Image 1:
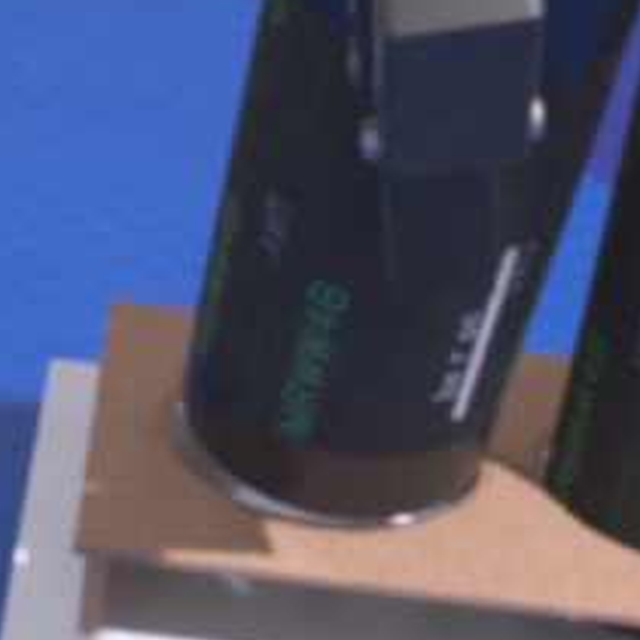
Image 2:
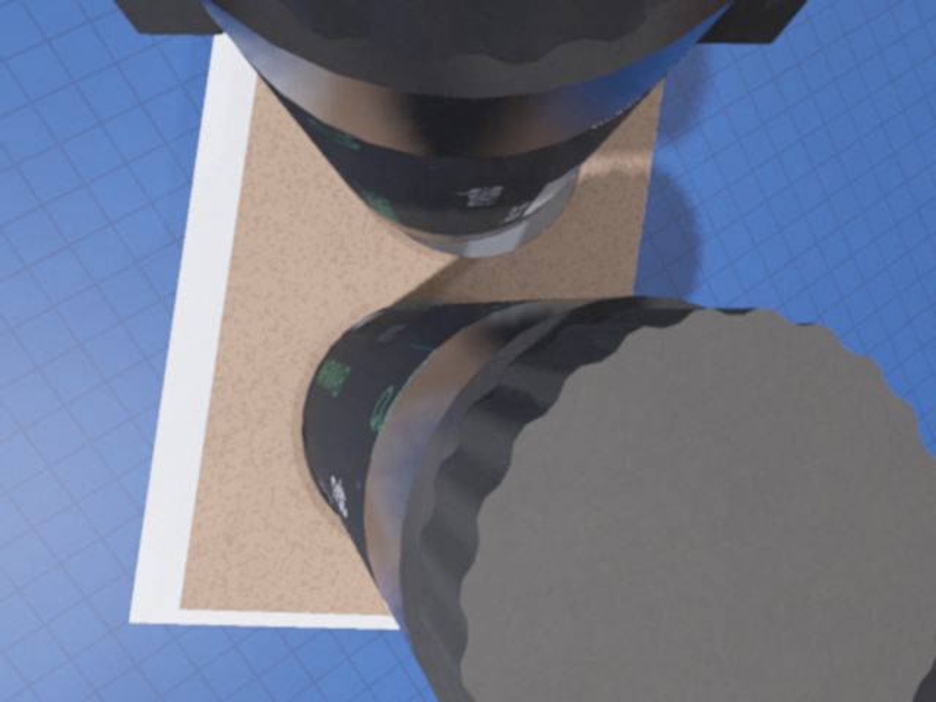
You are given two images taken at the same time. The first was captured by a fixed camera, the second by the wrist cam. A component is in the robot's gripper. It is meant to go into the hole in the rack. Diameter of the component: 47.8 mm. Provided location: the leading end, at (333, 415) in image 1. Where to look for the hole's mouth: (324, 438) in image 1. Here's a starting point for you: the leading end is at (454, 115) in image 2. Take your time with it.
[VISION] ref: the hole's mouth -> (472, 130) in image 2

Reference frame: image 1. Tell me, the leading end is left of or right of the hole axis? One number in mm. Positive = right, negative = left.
0.7

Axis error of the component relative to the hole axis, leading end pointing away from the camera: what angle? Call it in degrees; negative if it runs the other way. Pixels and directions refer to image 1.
16

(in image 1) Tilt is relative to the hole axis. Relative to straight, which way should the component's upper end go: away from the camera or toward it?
Its upper end should go away from the camera.

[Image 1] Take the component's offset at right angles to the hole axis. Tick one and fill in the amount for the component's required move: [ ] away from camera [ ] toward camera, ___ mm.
Away from camera, 5.9 mm

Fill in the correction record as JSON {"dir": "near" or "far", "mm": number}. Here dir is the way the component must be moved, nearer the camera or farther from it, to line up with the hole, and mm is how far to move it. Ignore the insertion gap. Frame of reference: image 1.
{"dir": "far", "mm": 5.9}

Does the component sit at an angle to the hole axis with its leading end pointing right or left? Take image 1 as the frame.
Left

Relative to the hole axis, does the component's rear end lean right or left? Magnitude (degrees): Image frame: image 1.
4° right
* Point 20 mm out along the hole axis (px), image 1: (345, 321)
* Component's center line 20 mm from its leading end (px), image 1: (360, 316)
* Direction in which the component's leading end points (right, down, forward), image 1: [-0.12, 0.58, 0.81]
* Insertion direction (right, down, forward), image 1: [-0.10, 0.78, 0.62]
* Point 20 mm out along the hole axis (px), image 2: (508, 103)
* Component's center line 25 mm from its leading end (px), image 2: (456, 73)
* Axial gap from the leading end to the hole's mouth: 7.1 mm
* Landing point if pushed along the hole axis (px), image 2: (444, 124)
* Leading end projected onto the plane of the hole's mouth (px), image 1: (325, 457)
